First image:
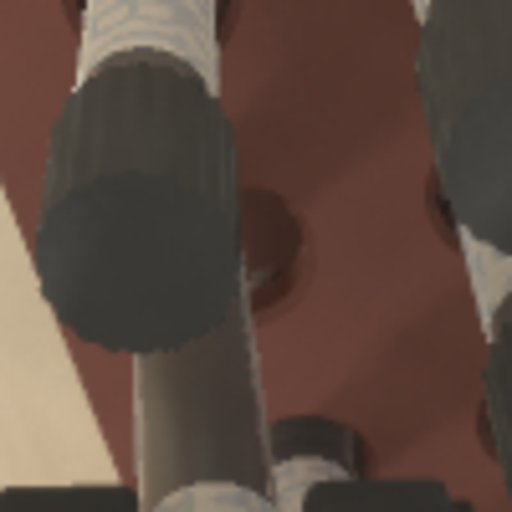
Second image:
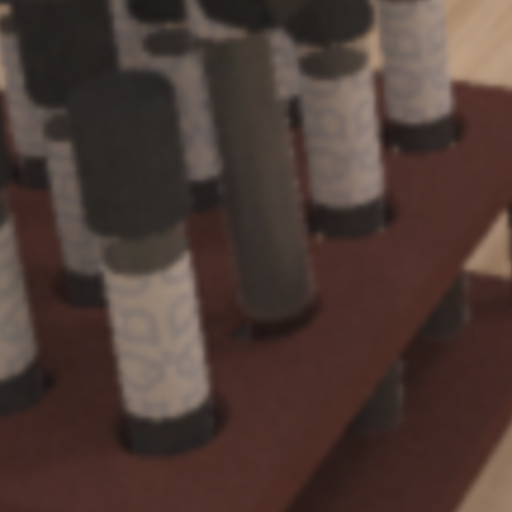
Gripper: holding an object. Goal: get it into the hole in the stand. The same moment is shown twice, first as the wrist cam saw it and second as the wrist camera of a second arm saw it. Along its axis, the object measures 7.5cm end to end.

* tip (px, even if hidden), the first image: x=185, y=258
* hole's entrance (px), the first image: x=236, y=258
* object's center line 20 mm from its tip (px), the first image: x=198, y=394
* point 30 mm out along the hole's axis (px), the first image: x=244, y=468
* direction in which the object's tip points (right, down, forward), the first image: [-0.10, -0.65, 0.75]
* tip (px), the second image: x=277, y=301
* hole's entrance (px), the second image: x=267, y=308
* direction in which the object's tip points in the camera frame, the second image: [0.09, 0.92, 0.38]
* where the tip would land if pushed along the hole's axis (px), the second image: x=280, y=327
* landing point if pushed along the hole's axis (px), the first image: x=185, y=236

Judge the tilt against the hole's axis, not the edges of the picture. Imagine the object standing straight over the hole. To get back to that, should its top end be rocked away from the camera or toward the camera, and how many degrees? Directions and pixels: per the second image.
Toward the camera, 2 degrees.

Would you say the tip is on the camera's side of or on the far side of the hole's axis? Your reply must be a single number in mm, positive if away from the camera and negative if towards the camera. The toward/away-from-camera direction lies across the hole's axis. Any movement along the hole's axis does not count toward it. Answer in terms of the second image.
-4.4

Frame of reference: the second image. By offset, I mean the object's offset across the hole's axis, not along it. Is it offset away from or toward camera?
Toward
